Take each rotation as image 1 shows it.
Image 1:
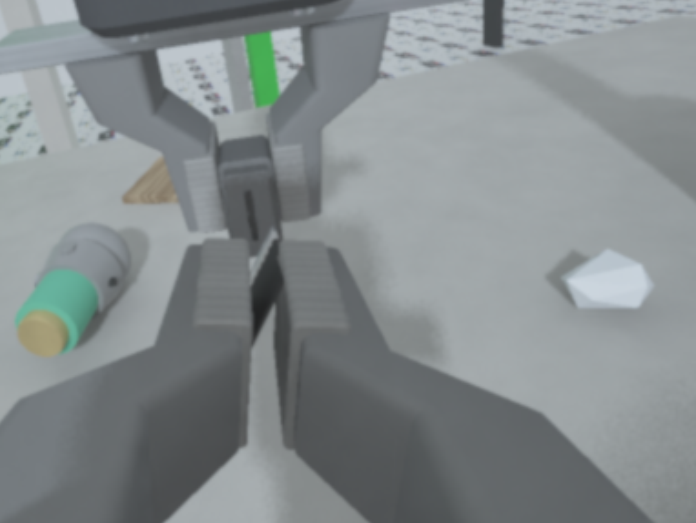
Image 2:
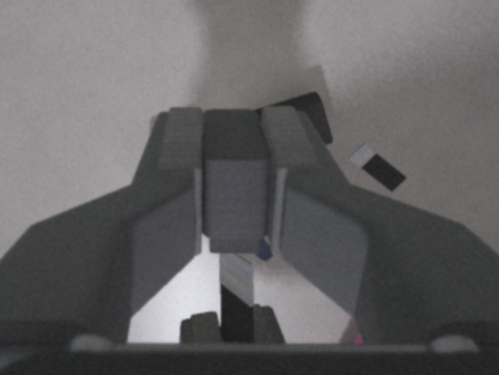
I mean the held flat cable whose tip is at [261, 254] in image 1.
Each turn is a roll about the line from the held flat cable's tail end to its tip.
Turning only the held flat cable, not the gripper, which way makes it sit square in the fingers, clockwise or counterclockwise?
counterclockwise
